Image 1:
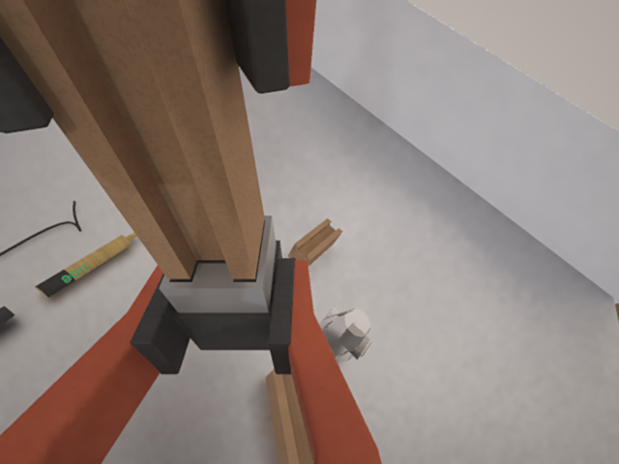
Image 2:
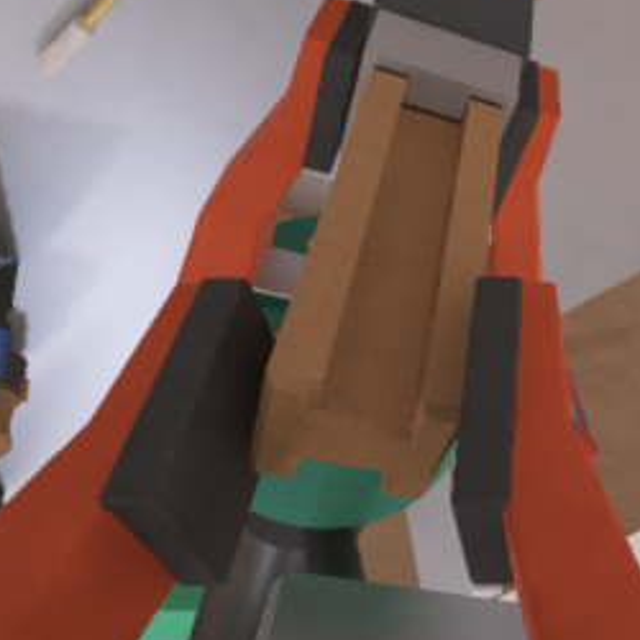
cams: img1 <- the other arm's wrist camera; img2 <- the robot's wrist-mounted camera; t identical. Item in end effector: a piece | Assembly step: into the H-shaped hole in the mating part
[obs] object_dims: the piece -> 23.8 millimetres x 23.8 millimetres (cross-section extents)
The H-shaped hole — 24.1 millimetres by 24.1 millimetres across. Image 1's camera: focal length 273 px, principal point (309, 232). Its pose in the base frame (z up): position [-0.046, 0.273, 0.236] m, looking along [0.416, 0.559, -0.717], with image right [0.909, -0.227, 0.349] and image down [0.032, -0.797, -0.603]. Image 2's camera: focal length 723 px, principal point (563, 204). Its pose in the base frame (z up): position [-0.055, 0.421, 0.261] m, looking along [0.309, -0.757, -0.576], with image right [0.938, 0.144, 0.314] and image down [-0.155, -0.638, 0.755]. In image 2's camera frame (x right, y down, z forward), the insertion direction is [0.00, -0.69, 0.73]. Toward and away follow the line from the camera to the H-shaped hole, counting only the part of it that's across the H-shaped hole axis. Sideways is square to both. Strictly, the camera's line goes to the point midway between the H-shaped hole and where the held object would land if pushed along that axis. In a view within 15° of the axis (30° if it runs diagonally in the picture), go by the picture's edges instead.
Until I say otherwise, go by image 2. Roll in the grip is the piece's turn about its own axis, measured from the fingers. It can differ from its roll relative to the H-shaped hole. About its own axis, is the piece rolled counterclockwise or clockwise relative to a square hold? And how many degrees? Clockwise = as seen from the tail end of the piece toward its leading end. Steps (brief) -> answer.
Across its leading end, its midline runs from (367, 117) to (477, 151)
Square in the fingers, that would run from (367, 135) to (480, 134)
So it's rolled about 22° clockwise
=> 22 degrees clockwise
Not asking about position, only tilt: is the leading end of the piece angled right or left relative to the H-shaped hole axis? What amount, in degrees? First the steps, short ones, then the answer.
Leading end at (423, 134)
50 mm back along its center line: (373, 355)
If it were straight, that would be at (373, 355)
The difference has a component of 0.1 px right
At about 7.35 px/mm, that's 0.1 / 7.35 = 0.0 mm
Its tail end leans asin(0.0 / 50) = 0° that way
=> 0 degrees
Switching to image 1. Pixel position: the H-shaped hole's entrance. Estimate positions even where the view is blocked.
(221, 247)
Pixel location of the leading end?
(221, 247)
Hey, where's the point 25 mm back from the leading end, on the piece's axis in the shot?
(196, 181)
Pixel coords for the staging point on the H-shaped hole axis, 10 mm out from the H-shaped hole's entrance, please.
(213, 225)
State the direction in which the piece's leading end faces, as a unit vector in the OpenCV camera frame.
[0.00, 0.67, 0.74]
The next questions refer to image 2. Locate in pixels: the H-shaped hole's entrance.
(423, 134)
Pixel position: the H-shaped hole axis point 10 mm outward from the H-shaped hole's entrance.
(415, 168)
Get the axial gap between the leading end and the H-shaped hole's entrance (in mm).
0.2
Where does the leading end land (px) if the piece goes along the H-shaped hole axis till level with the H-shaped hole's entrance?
(423, 134)
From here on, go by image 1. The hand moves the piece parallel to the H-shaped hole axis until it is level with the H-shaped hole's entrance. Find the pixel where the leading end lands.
(221, 247)
